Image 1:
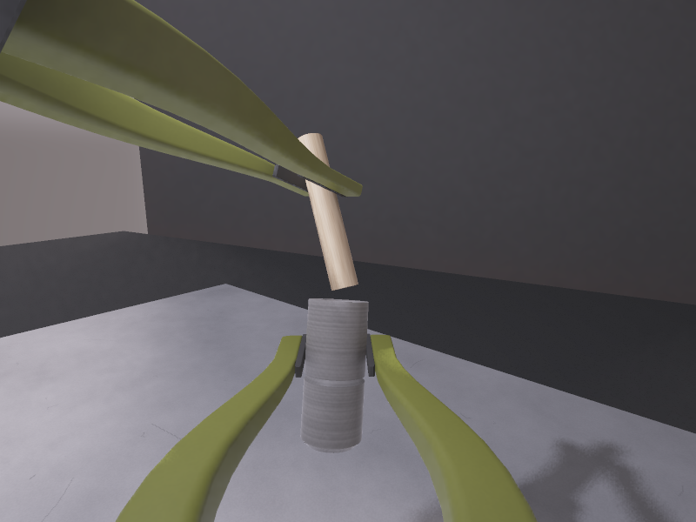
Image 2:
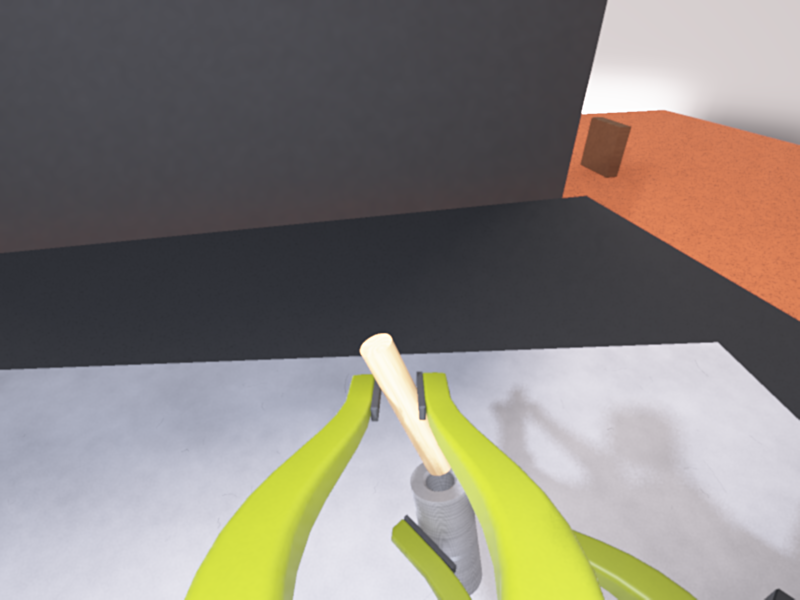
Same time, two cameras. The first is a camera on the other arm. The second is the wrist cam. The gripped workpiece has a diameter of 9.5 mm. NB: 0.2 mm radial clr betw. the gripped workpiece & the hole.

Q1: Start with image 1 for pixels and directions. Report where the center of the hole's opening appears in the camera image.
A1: [338, 300]

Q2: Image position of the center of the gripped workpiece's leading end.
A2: [345, 287]

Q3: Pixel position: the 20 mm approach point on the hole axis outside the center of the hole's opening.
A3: [341, 242]

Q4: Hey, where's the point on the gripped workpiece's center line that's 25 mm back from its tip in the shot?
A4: [328, 218]

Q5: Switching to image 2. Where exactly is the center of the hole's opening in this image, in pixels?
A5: [439, 478]

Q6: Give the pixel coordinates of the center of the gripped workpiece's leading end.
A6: [439, 463]

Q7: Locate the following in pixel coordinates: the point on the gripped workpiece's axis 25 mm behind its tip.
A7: [413, 414]

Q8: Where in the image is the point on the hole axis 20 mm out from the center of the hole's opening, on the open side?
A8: [432, 430]

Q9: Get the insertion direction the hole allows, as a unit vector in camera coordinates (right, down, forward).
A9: [0.16, 0.93, 0.34]

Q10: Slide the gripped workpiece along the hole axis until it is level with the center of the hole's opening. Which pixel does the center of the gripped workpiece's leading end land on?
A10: [441, 473]

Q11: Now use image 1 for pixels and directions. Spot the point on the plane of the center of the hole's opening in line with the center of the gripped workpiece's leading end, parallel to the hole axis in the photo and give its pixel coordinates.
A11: [344, 300]

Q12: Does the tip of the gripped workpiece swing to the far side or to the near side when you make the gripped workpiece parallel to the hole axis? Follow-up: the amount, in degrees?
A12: 1 degree to the far side

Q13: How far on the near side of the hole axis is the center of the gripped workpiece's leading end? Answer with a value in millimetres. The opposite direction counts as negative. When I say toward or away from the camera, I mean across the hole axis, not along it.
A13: -1

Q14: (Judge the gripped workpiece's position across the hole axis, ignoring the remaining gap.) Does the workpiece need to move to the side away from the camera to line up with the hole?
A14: No

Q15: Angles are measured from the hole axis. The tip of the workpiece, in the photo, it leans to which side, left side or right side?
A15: right

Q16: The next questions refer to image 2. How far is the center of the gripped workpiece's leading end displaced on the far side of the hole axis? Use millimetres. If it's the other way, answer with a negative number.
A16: 2

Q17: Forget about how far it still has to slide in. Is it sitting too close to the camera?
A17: No

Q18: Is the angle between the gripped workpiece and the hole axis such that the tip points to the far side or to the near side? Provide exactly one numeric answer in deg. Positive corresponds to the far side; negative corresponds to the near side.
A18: 10
